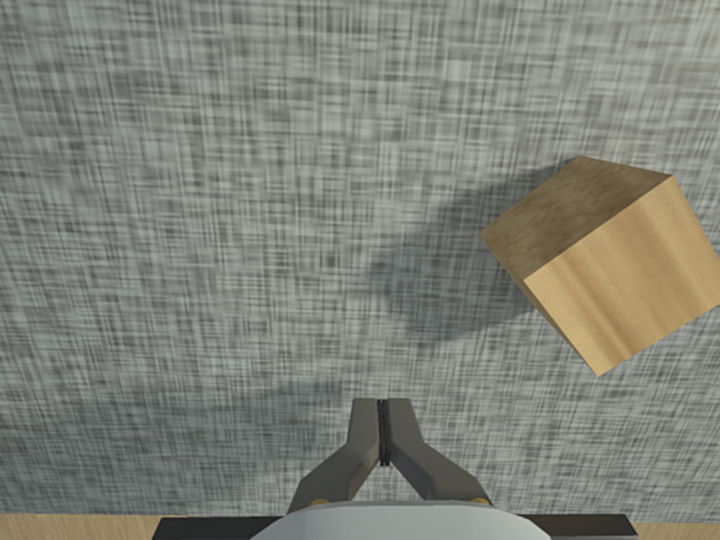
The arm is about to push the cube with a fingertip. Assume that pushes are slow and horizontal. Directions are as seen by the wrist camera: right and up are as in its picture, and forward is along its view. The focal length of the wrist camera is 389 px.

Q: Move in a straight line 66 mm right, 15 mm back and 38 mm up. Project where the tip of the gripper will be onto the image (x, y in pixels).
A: (590, 306)

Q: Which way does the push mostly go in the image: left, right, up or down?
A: right

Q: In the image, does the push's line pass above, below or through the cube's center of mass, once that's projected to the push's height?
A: Below it

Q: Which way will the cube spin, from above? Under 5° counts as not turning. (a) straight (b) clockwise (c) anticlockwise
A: c
